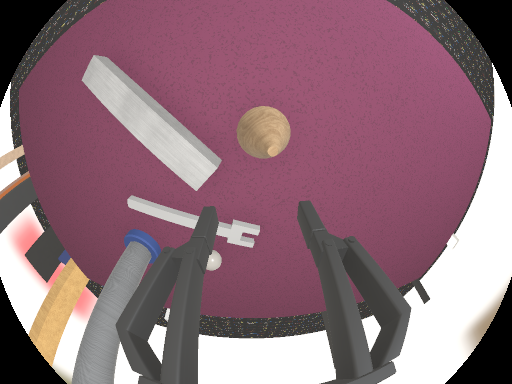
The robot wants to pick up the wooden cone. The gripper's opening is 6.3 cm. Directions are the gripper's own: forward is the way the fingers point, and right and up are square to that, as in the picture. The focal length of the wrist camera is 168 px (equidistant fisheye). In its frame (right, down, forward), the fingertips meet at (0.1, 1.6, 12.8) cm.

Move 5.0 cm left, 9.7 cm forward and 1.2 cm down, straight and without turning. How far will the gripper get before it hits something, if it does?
About 8.9 cm

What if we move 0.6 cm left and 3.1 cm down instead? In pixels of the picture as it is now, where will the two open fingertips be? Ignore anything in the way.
(217, 242) and (288, 239)

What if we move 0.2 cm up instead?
(216, 213) and (297, 208)

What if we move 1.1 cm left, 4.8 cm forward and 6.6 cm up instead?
(205, 123) and (275, 118)

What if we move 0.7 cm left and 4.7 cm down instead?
(219, 254) and (285, 251)
